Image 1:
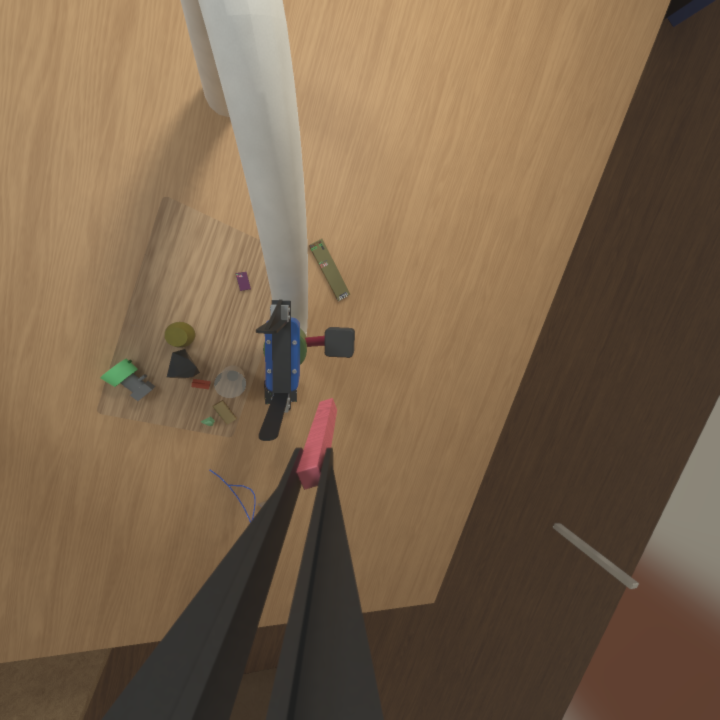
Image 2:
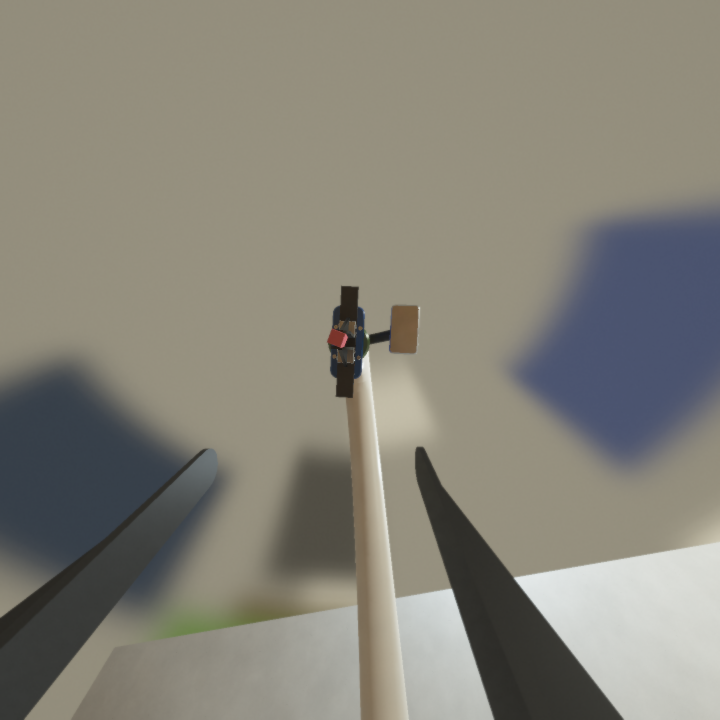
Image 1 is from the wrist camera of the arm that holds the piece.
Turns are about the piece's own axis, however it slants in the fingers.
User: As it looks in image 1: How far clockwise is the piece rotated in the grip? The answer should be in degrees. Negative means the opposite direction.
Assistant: -18
